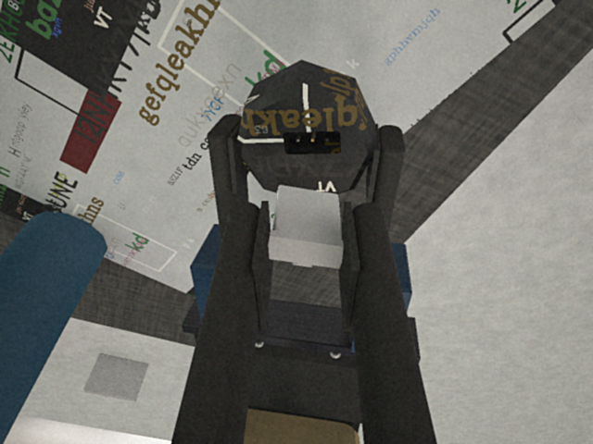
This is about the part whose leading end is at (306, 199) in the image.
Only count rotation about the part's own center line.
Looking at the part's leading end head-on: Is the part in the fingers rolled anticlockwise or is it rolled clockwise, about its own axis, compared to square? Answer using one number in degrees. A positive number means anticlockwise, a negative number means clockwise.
10.7

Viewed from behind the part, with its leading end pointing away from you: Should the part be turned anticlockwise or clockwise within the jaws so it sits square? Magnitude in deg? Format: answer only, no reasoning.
anticlockwise, 10.7°

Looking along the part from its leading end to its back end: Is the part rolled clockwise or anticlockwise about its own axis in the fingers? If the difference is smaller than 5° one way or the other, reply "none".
anticlockwise
